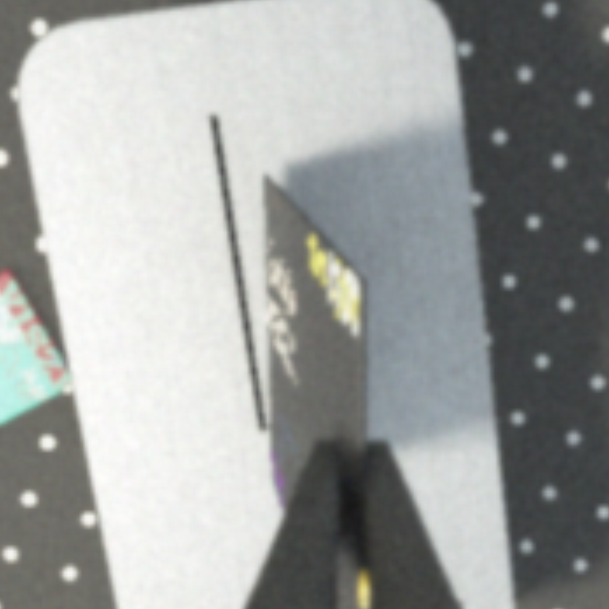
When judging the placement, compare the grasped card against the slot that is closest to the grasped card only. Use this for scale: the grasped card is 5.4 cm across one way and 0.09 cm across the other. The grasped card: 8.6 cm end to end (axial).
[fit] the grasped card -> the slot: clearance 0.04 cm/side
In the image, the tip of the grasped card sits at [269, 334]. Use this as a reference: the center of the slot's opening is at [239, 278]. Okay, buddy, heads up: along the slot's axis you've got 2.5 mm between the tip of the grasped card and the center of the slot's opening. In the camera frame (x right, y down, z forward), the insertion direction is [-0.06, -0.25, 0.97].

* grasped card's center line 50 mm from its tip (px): [312, 426]
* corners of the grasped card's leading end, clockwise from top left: [262, 182], [267, 182], [275, 473], [270, 473]
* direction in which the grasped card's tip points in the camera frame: [-0.18, -0.33, 0.93]
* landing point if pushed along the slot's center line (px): [269, 331]
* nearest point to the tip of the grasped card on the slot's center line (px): [238, 279]
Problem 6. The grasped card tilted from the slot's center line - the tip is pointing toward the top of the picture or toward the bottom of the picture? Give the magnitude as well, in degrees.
up, 5 degrees
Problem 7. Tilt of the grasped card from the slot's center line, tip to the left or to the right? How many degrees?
left, 7 degrees
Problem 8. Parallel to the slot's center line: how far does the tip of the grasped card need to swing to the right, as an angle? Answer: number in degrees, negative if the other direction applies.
7
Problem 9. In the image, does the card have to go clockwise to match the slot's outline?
No.
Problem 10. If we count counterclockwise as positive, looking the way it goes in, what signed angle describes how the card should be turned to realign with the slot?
7°
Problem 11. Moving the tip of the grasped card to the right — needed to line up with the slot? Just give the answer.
no
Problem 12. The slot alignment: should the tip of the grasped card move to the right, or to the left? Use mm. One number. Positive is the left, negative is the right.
5.0
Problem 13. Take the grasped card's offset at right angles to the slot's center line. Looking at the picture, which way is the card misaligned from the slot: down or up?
Down
